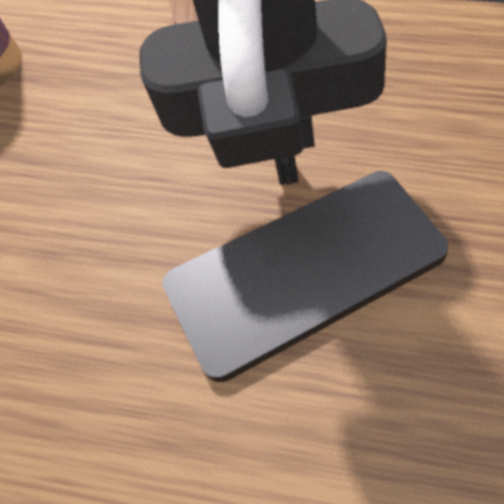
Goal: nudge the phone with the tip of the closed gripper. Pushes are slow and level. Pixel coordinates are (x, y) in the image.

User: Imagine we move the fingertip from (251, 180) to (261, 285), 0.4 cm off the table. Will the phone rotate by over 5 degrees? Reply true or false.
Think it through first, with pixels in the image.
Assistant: In the image, it goes mostly down.
The center of mass is at (307, 267).
The push's line passes left of the center of mass.
Pushing down, left of the center of mass, turns it counterclockwise.
Answer: true
